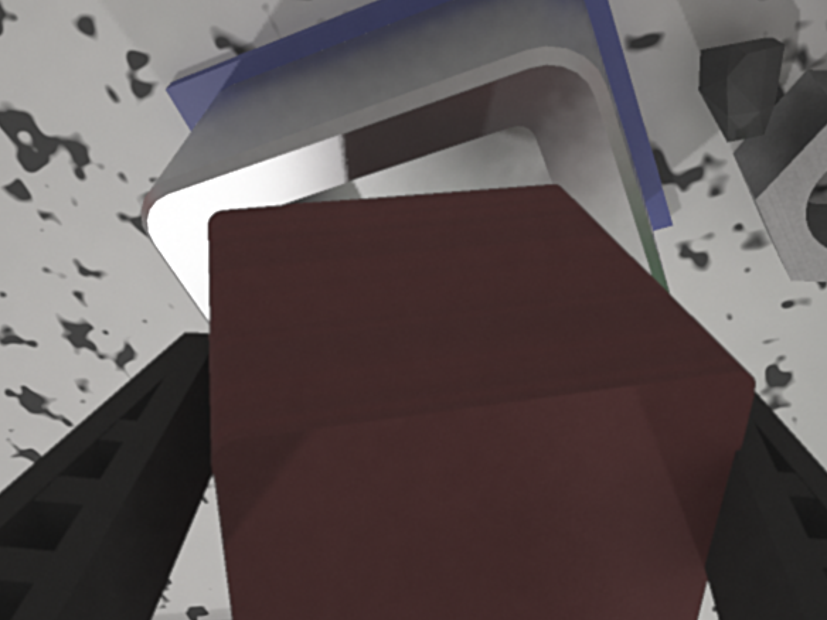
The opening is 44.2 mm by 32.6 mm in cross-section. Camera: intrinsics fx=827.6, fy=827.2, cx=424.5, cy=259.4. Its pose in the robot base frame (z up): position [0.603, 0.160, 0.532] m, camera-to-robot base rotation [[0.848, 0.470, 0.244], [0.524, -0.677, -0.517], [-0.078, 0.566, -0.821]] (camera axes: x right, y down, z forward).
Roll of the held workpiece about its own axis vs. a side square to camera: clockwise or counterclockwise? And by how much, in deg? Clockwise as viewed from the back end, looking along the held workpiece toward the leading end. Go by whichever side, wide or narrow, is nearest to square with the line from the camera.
clockwise, 19°

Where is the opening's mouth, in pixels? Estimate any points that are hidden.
[420, 265]

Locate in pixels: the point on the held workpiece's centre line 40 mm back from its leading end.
[491, 550]

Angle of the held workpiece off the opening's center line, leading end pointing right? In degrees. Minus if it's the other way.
-17

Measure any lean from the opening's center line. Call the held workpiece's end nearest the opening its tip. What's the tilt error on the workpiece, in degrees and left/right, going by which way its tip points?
17° left

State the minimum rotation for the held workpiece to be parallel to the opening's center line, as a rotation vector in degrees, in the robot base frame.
[15, -12, 0]

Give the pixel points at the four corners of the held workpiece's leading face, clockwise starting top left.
[205, 210], [567, 182], [545, 392], [230, 435]

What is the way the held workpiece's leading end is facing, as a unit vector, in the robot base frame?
[-0.20, -0.26, -0.94]

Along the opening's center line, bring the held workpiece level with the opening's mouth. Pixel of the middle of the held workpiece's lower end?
[407, 237]

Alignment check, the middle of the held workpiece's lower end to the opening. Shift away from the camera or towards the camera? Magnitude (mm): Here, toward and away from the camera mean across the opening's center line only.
away, 4.5 mm

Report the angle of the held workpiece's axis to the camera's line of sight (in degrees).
33°

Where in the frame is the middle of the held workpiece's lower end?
[394, 312]

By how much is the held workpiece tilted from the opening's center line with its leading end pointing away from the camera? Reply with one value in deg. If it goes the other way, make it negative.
10

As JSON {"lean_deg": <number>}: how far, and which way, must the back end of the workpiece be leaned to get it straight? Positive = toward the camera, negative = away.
{"lean_deg": -10}

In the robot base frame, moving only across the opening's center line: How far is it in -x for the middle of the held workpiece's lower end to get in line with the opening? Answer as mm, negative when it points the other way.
-4.1

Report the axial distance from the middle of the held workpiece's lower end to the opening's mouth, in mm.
17.3 mm

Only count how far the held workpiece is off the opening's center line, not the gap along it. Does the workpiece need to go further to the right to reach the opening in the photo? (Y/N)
Y

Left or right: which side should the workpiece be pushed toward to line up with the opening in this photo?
right

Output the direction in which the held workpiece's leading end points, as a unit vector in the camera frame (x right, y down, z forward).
[-0.24, -0.45, 0.86]

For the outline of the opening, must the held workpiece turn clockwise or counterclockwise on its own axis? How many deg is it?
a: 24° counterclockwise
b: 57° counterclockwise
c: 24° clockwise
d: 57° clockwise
a

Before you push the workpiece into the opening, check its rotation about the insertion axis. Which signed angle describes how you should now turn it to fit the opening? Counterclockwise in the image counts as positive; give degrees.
+24°
